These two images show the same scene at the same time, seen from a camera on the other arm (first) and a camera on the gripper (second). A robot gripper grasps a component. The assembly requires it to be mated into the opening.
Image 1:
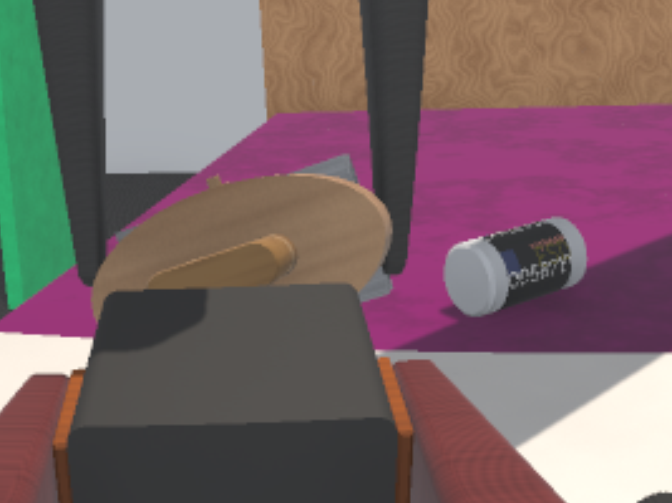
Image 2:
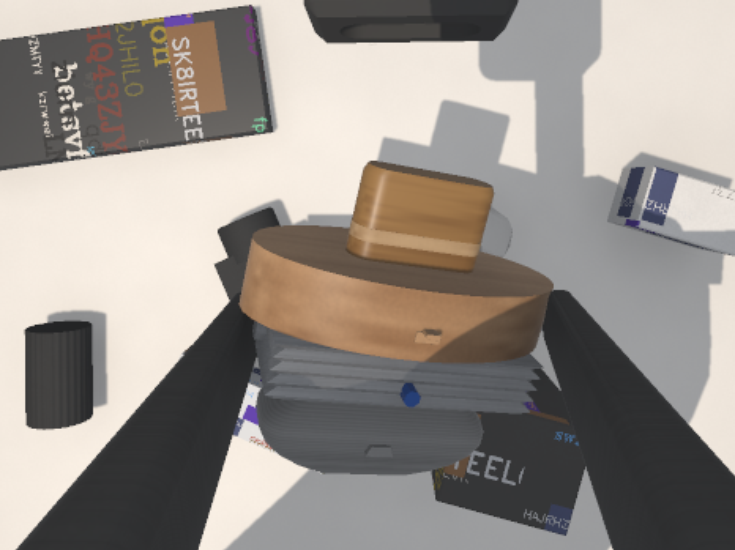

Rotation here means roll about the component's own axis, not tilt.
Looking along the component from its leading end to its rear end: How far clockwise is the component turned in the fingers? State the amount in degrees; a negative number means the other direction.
-17
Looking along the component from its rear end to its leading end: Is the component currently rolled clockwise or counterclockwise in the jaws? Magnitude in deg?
17 degrees clockwise
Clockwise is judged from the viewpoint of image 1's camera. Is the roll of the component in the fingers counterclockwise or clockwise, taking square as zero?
counterclockwise
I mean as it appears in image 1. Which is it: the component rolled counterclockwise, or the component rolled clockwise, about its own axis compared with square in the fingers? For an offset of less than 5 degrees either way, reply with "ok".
counterclockwise
